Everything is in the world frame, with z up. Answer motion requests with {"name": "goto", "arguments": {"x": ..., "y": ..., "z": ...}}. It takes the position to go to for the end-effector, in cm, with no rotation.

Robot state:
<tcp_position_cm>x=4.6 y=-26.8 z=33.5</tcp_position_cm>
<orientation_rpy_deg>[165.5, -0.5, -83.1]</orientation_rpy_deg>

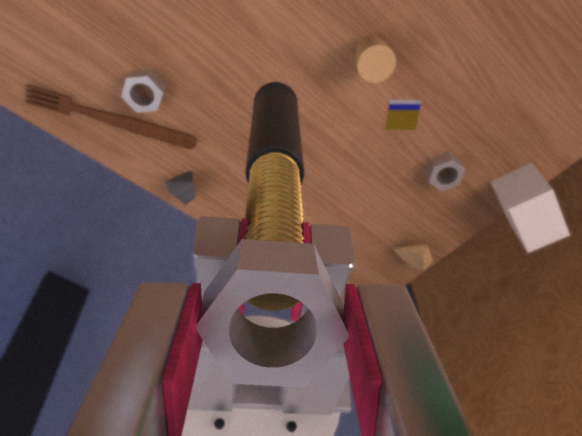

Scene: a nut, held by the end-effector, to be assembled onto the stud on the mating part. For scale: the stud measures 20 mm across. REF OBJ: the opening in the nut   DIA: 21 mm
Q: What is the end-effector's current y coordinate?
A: -26.8
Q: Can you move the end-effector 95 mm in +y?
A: {"name": "goto", "arguments": {"x": 4.6, "y": -17.3, "z": 33.5}}
